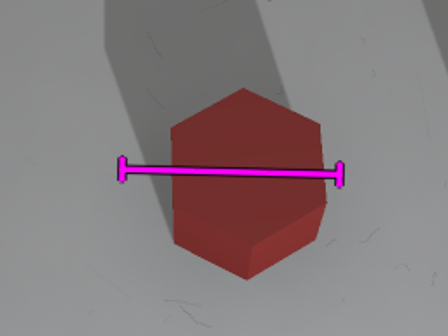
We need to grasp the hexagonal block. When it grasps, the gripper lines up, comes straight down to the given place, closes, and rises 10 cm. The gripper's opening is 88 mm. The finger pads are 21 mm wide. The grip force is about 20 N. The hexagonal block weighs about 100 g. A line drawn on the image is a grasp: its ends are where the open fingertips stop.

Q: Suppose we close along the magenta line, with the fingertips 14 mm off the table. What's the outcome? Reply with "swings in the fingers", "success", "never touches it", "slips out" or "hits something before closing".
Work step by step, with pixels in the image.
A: Open fingertips: [122, 169] and [339, 174]
Way in: clear.
The fingers overlap it by 25 mm from their tips.
Width at the pads: 58 mm
Once gripped, the pads press on it head-on.
Weight: about 100 g
Center of mass: [245, 185], 9 mm horizontally from the middle of where it's gripped
The pads can hold that.
Answer: success
